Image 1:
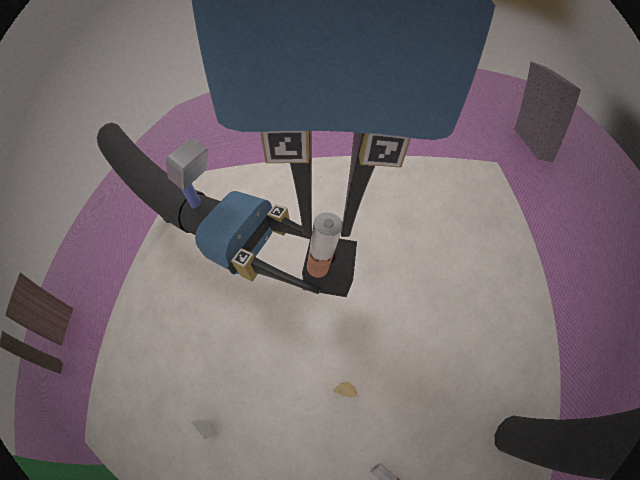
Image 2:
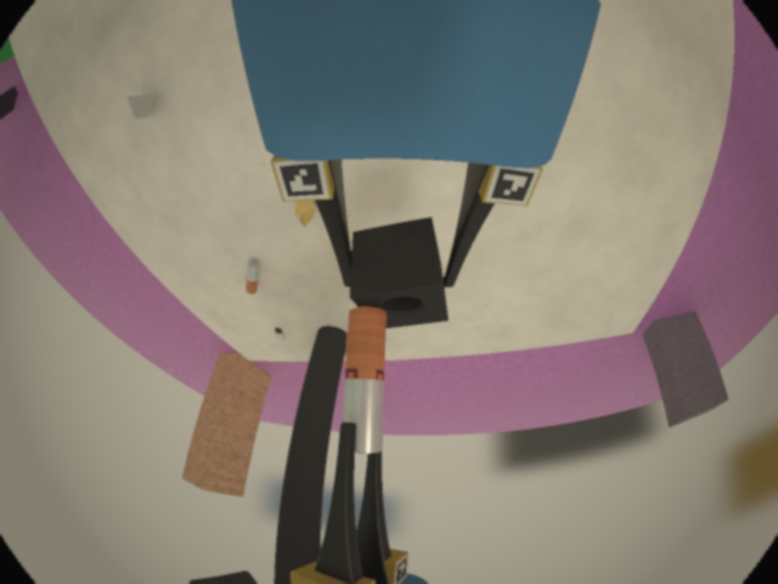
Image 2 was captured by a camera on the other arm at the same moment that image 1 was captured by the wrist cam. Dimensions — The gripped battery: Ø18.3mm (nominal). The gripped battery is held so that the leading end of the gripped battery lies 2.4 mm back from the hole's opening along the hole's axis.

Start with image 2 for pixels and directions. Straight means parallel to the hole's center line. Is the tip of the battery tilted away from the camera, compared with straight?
No
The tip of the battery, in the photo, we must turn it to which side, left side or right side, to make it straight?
left
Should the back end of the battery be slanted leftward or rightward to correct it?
It should be slanted rightward.
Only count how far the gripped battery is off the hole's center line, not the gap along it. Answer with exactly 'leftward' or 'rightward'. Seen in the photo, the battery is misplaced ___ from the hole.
leftward
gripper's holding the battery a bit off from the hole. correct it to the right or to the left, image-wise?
to the right
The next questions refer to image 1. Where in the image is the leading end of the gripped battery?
(317, 267)
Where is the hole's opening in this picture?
(325, 254)
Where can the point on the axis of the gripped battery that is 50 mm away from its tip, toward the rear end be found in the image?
(325, 236)
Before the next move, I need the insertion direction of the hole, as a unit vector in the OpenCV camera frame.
[-0.05, 0.59, 0.80]
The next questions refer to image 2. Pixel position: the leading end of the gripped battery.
(367, 312)
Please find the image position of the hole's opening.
(402, 307)
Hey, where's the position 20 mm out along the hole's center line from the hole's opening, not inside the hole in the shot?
(404, 346)
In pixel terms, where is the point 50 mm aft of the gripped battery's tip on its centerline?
(363, 417)
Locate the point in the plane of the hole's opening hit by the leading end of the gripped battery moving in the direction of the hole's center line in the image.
(367, 308)
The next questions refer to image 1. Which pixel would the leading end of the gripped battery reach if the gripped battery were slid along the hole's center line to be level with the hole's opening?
(317, 269)
